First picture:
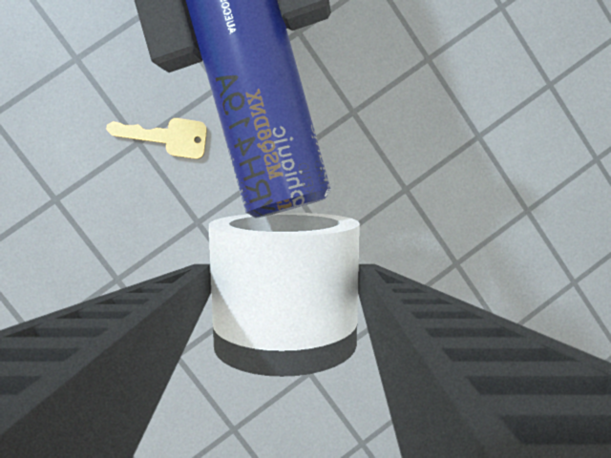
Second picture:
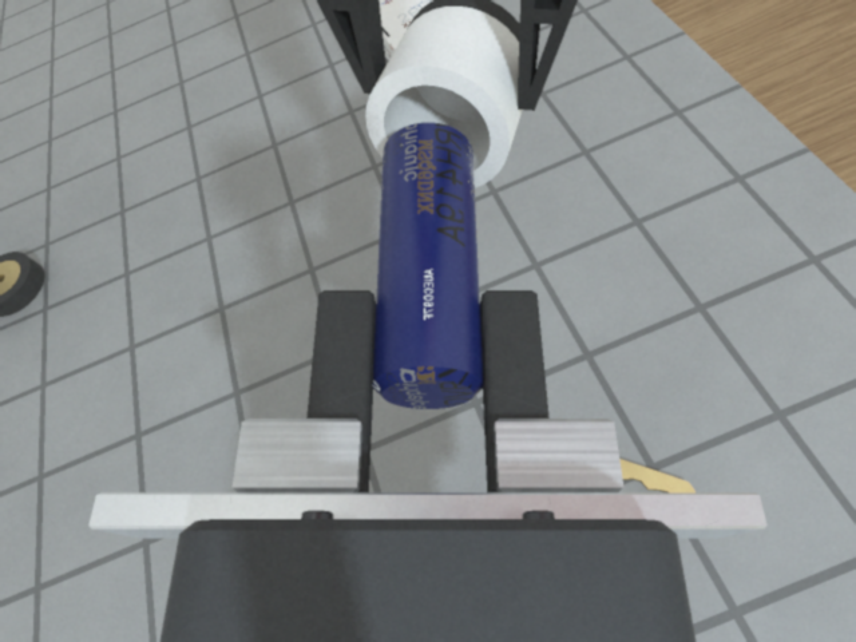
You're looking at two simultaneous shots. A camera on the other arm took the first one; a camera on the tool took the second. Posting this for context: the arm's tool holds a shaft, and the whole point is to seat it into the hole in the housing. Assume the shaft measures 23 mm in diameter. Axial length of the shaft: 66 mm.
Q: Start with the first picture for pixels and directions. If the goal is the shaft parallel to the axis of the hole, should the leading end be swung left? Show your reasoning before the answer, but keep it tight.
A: Leading end at x=290, y=208
50 mm back along its center line: x=238, y=22
If it were straight, that would be at x=289, y=3
The difference has a component of 52.5 px left
At about 4.01 px/mm, that's 52.5 / 4.01 = 13.1 mm
Its tail end leans asin(13.1 / 50) = 15° that way, so its leading end points right
Answer: yes
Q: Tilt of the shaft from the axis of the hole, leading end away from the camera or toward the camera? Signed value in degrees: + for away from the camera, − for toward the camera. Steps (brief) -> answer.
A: If it were straight, the shaft would be seen about 83° from end-on
It's seen about 92° from end-on
Its tail end leans 92 - 83 = 9° away from the camera, so its leading end points toward the camera
Answer: -9
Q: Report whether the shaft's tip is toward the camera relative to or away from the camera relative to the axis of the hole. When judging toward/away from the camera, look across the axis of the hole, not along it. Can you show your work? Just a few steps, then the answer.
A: The first picture: leading end at x=290, y=208, hole at x=284, y=222
The second picture: leading end at x=428, y=149, hole at x=436, y=135
Let g be the gap along the axis, d the offset away from the first picture's camera, and s the offset to the right in the first picture
s ≈ 1.5 mm
In the first picture it looks 3.6 mm out along the axis: 0.99 g + 0.15 d = 3.6
In the second picture it looks 4.2 mm out along the axis: 0.67 g + 0.67 d + 0.32 s = 4.2
Solving: g = 3.3 mm, d = 2.3 mm
Answer: away
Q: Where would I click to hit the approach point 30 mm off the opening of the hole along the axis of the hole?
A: x=283, y=101
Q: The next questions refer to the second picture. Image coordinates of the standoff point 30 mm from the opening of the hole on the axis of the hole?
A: x=400, y=218
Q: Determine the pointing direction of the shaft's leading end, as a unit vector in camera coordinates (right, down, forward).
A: [0.00, -0.90, 0.44]
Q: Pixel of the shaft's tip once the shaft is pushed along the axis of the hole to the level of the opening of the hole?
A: x=431, y=141
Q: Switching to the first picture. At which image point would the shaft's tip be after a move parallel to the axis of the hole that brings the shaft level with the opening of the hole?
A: x=290, y=220
